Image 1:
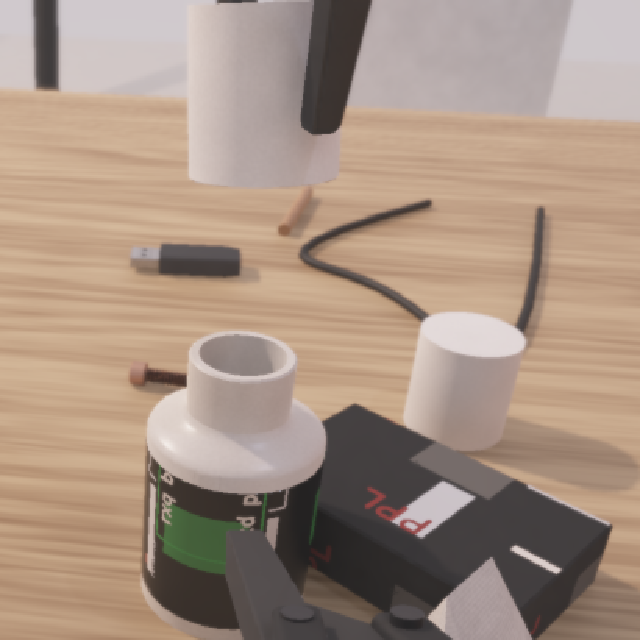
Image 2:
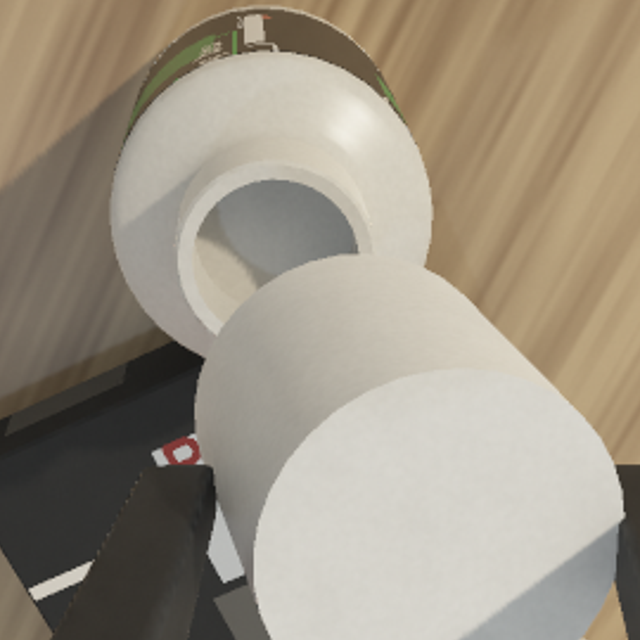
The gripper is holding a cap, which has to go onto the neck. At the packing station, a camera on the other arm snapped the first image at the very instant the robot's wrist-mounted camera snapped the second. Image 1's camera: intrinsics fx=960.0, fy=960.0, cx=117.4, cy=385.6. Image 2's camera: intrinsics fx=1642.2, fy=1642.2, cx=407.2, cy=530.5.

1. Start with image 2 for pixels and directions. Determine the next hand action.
Tilt the cap's back end 9 degrees to the left, pivoting on its leading end. Shift the cap 5.6 mm to the left and 4.4 mm toward the viewer. Then guide it straight on.
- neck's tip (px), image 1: (243, 354)
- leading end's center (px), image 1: (262, 175)
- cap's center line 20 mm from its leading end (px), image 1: (265, 69)
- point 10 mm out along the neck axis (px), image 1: (247, 311)
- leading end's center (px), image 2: (351, 407)
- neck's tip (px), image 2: (276, 262)
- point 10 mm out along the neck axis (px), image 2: (278, 288)
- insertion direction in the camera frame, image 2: [-0.09, -0.42, 0.90]
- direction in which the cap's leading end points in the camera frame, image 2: [-0.25, -0.41, 0.88]
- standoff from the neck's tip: 36.2 mm
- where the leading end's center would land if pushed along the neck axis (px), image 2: (330, 294)
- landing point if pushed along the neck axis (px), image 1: (247, 339)
